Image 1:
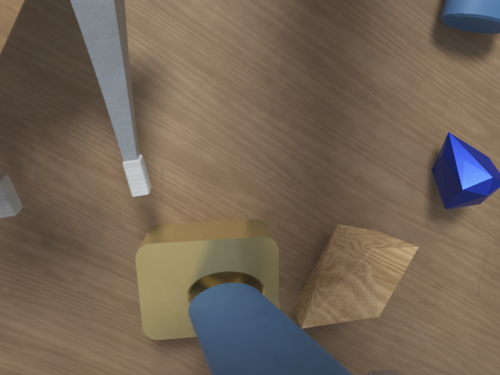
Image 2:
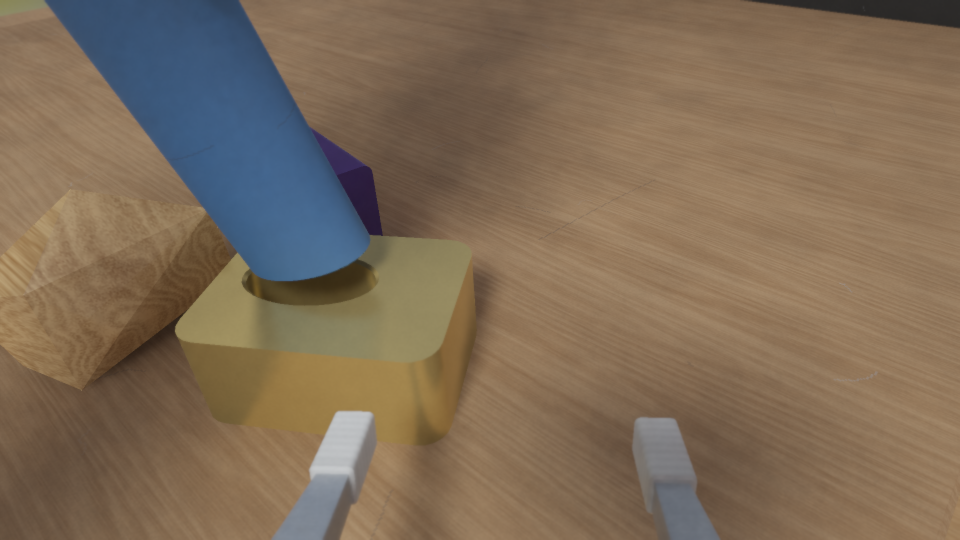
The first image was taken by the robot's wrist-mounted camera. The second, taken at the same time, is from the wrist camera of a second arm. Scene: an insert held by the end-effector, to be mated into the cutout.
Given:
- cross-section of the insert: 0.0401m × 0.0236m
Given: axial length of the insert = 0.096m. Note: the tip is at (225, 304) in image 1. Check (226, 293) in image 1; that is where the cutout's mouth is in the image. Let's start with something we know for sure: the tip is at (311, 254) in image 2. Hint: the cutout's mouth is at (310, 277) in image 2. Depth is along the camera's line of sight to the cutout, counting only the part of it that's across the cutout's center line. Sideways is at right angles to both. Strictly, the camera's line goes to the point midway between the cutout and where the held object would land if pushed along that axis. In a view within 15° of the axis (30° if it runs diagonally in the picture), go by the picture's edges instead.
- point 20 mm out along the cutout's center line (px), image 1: (228, 314)
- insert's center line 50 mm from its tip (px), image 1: (257, 348)
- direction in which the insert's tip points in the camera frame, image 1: [-0.30, -0.02, 0.95]
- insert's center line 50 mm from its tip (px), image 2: (215, 110)
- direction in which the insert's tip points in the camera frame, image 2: [0.28, 0.69, 0.67]
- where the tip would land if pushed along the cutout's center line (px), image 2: (315, 272)
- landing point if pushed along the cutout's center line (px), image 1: (225, 298)

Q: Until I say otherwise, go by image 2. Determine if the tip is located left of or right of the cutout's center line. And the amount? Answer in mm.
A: right, 1.9 mm

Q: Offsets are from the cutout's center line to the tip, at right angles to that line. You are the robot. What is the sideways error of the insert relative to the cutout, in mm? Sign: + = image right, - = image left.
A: +1.9 mm

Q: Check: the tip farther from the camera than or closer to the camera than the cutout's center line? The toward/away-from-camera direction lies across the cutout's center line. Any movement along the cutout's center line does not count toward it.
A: farther

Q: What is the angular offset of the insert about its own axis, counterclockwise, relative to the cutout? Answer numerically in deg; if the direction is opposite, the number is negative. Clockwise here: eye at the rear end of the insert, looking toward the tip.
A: 0

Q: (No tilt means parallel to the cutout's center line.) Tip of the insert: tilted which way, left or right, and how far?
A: 16° to the right

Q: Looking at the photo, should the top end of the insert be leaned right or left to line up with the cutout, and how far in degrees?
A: Right, 16°

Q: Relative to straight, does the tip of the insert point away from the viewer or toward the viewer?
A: away

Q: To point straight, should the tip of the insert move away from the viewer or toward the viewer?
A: toward

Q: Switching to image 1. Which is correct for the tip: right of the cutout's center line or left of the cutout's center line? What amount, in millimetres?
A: left, 0.8 mm

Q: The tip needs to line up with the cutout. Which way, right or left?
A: right
